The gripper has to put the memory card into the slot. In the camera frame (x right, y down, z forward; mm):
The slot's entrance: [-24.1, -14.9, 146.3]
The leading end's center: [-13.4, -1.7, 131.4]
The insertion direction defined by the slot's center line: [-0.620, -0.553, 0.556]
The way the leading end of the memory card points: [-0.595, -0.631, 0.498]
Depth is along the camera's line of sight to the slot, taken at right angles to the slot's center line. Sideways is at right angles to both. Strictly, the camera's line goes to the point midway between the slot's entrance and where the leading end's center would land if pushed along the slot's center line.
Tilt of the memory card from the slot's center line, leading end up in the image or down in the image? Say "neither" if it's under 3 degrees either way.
up
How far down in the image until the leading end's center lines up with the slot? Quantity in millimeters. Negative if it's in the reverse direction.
-2.8
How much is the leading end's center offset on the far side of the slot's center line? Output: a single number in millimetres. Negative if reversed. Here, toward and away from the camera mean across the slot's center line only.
-2.9
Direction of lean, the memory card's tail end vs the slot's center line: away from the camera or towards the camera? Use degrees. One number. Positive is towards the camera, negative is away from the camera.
-4
